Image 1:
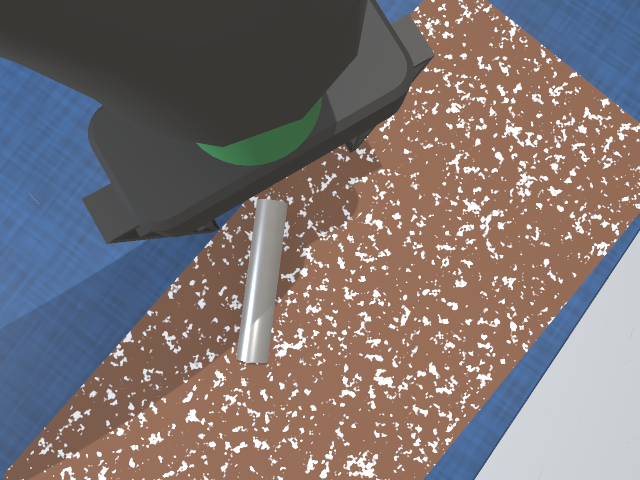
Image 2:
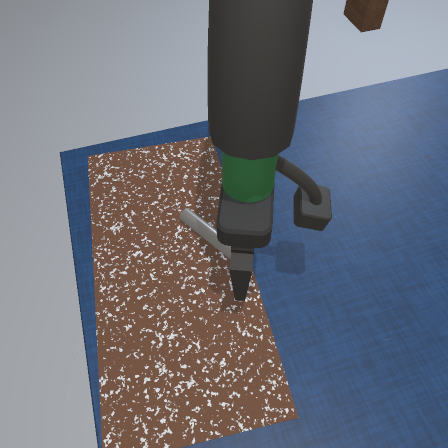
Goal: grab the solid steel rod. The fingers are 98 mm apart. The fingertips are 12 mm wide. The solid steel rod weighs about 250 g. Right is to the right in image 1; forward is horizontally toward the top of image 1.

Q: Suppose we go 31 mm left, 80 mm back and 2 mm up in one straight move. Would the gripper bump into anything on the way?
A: No
